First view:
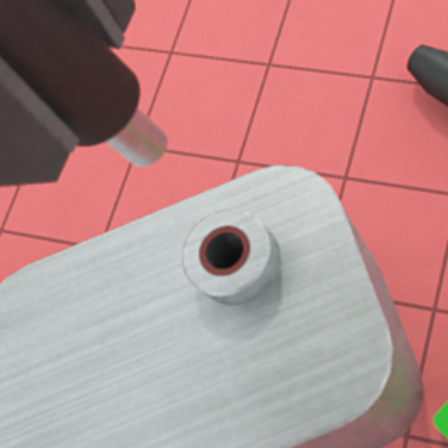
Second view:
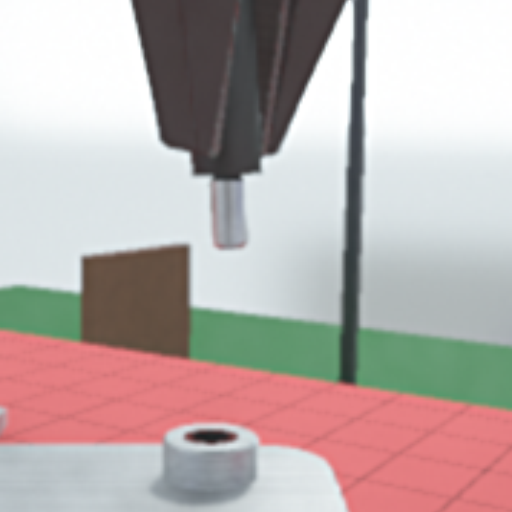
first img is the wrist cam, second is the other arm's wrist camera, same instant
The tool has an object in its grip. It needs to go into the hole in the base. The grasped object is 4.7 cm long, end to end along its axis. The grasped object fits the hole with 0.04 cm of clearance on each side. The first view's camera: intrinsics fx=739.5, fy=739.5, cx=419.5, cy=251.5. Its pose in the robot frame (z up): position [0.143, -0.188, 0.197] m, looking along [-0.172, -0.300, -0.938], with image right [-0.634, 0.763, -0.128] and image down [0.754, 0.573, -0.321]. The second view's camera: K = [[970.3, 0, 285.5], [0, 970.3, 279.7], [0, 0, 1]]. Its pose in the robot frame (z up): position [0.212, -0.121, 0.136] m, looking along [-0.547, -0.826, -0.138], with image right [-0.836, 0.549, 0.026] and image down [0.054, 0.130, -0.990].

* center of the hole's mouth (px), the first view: (224, 250)
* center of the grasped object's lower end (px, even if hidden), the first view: (150, 149)
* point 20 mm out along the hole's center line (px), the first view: (167, 202)
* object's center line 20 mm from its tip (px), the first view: (39, 55)
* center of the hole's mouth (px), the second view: (210, 436)
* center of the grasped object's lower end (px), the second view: (230, 248)
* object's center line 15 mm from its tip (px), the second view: (225, 148)
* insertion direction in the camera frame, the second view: [-0.03, 0.99, 0.14]
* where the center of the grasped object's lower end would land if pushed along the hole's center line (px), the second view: (227, 431)
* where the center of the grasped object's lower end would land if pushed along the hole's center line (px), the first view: (235, 230)

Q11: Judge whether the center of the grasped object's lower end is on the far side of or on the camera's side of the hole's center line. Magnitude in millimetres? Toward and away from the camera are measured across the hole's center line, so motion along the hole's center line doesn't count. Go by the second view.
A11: far side, 2.6 mm

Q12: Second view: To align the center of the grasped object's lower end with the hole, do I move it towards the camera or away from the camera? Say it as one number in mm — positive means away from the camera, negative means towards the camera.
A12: -2.6

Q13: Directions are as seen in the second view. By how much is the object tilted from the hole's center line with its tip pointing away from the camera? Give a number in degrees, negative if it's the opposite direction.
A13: -2.4

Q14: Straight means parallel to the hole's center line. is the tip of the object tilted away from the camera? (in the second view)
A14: no

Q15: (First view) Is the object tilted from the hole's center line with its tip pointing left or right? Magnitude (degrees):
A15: right, 4.6°

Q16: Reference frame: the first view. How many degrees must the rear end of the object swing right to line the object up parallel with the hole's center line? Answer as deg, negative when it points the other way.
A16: 4.6
